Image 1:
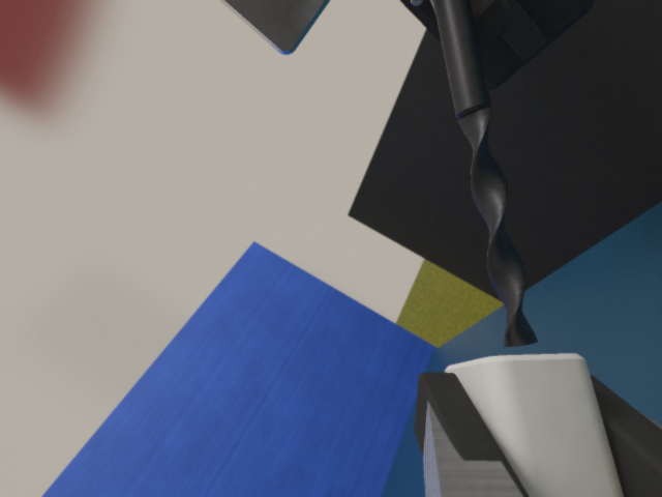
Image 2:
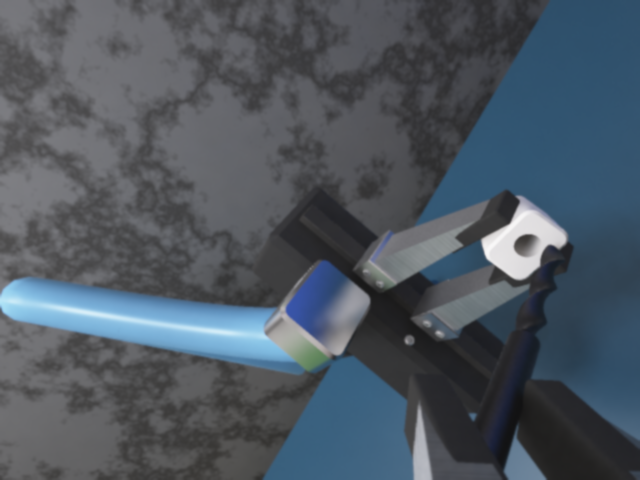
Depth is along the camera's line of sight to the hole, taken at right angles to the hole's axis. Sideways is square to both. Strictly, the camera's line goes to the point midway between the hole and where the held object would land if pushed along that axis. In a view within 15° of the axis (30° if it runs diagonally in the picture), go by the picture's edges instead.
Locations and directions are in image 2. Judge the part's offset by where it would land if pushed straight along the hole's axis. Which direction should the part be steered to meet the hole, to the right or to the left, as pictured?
It should be steered to the left.

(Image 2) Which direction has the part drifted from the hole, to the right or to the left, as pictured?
It has drifted to the right.

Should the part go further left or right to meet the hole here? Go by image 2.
left

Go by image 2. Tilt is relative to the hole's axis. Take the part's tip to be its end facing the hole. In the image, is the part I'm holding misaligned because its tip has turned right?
Yes

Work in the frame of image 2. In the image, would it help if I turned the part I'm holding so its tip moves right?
No

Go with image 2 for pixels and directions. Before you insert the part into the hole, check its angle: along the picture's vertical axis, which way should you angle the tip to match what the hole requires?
Down

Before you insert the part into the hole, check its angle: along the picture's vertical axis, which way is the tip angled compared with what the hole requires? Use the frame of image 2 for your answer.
Up

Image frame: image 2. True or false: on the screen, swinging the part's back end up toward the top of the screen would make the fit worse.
False
